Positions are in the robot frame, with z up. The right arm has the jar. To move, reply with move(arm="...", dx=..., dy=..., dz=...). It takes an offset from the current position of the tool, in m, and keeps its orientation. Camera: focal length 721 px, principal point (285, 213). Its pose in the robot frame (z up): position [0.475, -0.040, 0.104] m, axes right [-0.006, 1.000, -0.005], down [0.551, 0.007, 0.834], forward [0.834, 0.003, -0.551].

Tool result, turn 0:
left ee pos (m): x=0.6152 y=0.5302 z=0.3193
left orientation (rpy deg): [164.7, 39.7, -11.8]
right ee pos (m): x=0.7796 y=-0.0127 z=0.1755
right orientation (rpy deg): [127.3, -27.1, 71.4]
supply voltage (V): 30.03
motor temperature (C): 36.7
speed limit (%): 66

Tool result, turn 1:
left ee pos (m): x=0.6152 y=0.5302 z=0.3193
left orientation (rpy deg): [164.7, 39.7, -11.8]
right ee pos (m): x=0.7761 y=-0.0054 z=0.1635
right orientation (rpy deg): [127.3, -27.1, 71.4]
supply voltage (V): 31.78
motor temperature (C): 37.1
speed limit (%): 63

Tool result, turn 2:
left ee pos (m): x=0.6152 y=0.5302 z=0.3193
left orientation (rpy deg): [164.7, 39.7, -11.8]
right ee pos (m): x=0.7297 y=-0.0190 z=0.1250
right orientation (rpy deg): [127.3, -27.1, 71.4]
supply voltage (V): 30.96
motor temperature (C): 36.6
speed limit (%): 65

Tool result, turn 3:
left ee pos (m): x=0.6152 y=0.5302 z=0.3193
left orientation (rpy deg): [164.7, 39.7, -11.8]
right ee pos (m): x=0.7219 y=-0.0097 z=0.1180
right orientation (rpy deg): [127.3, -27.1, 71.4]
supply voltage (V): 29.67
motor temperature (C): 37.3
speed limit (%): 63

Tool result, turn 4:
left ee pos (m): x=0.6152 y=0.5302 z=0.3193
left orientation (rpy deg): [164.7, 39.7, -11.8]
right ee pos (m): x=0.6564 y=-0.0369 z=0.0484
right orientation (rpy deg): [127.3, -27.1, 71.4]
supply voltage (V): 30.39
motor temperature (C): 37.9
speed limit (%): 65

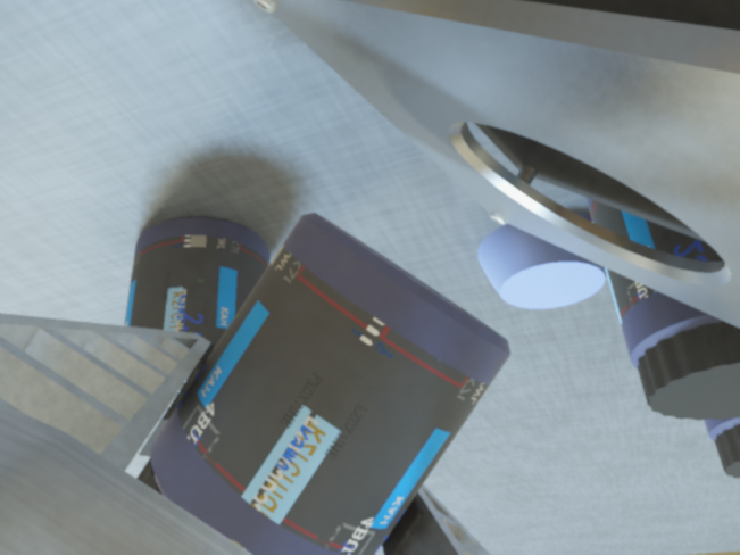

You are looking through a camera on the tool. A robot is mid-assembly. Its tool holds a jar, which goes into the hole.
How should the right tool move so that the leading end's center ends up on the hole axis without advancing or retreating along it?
move(arm="right", dx=0.0008, dy=0.0179, dz=0.0130)
